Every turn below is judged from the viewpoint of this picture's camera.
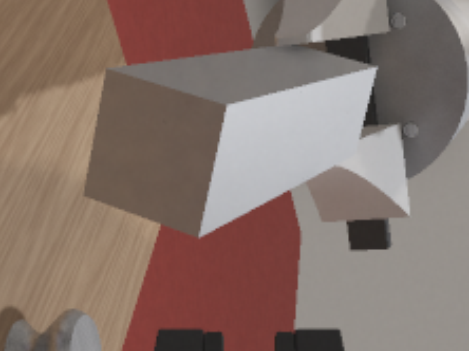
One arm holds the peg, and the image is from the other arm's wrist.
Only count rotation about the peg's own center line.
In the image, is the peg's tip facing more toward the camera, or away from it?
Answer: Toward
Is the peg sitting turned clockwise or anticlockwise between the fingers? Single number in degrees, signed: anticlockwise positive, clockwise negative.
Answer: -21
